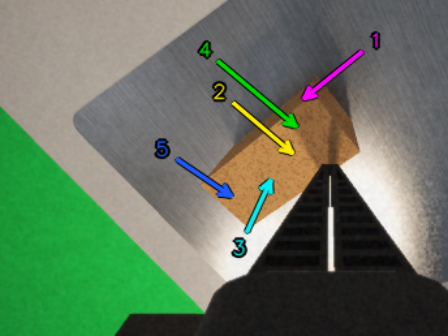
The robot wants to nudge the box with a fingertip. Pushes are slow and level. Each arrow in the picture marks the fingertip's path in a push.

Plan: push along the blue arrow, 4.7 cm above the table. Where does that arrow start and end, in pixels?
From (177, 159) to (230, 195)

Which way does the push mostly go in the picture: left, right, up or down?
right

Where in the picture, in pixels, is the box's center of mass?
(285, 148)

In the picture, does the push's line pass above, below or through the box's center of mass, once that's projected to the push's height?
Below it

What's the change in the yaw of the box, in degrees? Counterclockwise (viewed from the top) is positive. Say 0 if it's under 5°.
21
